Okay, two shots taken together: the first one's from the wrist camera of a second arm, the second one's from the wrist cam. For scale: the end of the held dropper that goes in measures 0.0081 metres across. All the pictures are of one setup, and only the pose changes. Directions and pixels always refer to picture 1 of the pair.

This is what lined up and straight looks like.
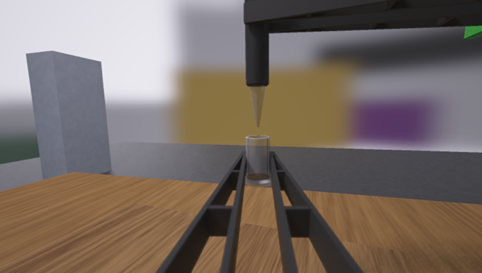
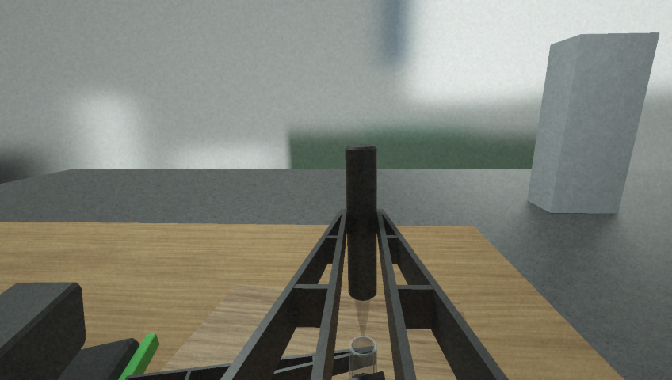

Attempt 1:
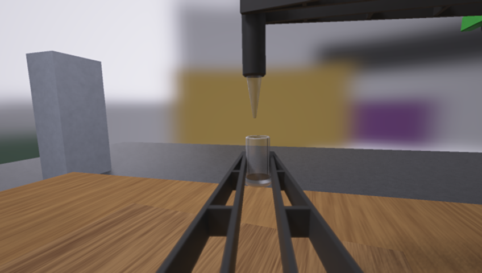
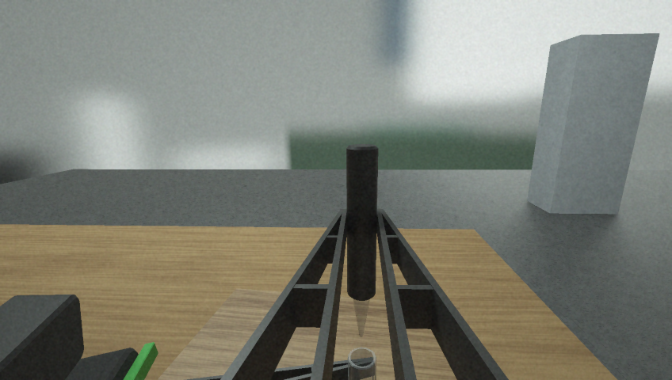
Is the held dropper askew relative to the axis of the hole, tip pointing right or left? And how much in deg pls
0.1° right
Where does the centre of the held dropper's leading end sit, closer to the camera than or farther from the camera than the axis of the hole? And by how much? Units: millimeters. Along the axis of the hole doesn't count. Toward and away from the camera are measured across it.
0.1 mm farther
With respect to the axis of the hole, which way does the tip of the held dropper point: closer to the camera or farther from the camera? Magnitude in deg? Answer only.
0.9° closer

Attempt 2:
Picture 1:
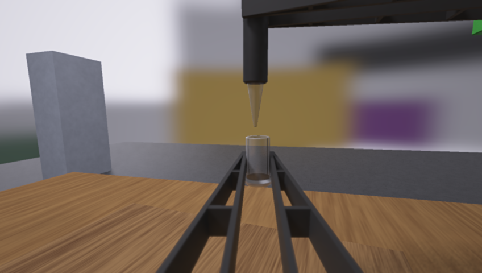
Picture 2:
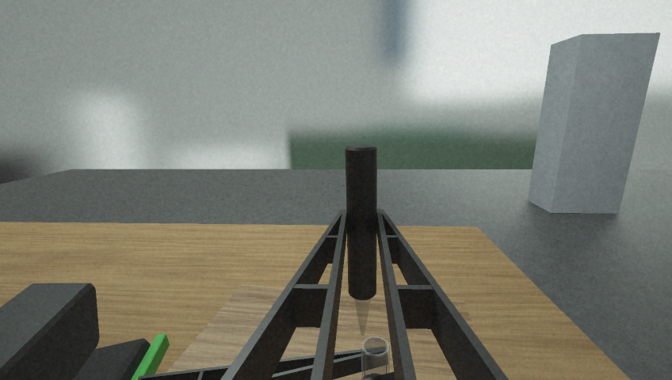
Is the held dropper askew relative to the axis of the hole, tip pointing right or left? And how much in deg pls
0.7° left
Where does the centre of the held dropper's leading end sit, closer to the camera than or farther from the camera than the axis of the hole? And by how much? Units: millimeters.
5.7 mm closer
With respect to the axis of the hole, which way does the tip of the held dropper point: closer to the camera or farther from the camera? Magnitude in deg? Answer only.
0.1° farther

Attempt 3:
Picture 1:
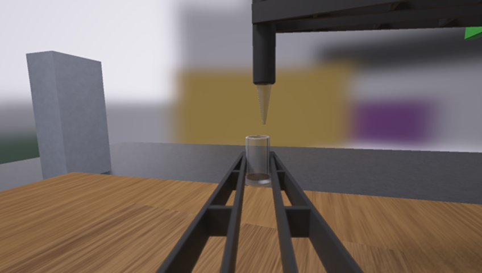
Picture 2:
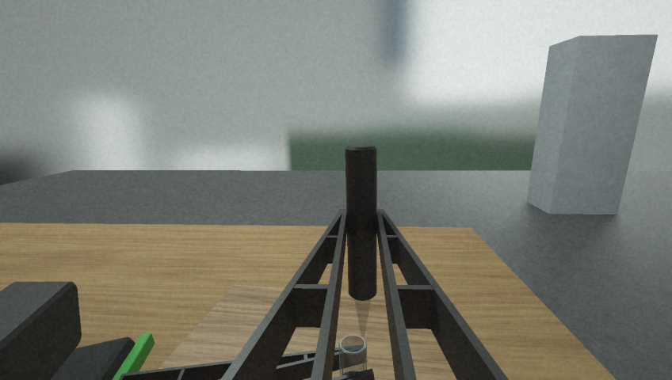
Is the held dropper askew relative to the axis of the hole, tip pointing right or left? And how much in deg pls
0.2° left
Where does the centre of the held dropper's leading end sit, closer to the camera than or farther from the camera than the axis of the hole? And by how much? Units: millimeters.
4.1 mm farther
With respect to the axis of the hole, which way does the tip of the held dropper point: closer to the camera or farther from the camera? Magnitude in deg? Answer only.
0.0°

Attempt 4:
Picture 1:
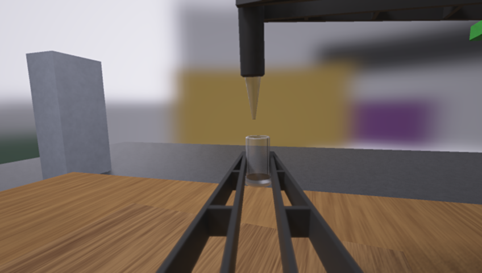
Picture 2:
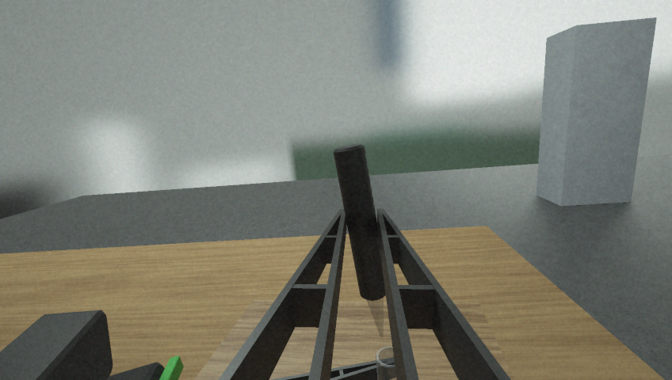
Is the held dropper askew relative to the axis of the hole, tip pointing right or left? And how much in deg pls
1.0° right
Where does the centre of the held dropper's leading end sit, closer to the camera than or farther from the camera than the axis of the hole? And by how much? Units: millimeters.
2.6 mm closer
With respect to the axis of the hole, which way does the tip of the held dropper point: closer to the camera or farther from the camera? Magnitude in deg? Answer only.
4.6° farther

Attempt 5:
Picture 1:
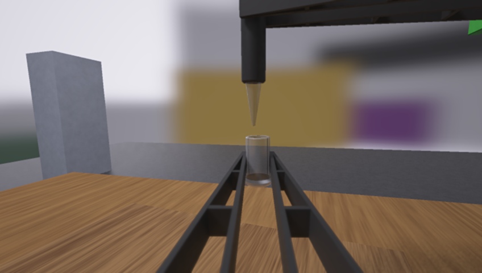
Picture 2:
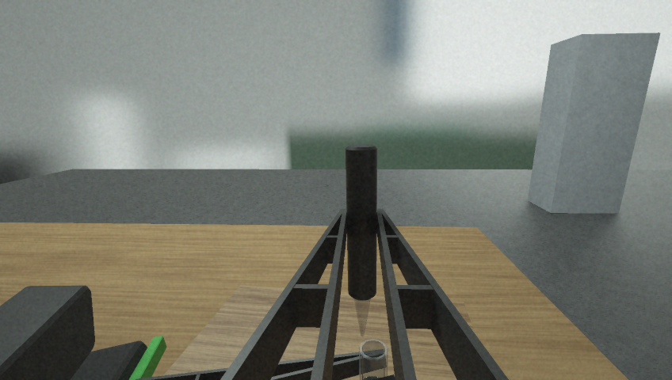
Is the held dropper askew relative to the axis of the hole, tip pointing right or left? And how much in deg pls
0.4° left
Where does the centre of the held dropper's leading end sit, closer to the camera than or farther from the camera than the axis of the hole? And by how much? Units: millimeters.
4.6 mm closer
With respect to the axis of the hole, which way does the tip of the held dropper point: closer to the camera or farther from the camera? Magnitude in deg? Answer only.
0.1° closer
